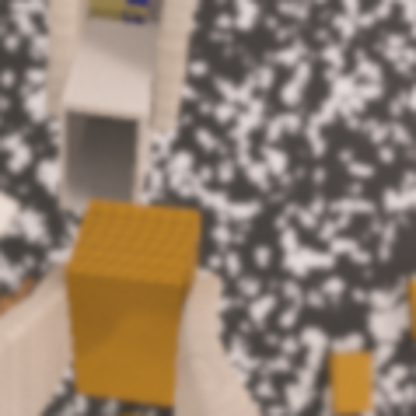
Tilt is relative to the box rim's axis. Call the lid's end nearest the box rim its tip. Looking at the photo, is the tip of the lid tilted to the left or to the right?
To the right.
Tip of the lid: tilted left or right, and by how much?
Right by 4°
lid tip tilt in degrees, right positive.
4
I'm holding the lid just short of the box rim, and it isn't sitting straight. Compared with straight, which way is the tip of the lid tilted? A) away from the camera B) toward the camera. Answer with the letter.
A
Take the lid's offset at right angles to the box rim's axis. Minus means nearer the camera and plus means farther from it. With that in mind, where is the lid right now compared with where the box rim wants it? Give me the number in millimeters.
+9.0 mm
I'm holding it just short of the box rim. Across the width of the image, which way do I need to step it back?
To the left.
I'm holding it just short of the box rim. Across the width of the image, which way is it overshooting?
To the right.
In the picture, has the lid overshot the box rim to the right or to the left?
It has overshot to the right.
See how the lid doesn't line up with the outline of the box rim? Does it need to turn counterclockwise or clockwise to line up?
clockwise
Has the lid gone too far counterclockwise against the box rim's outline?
Yes
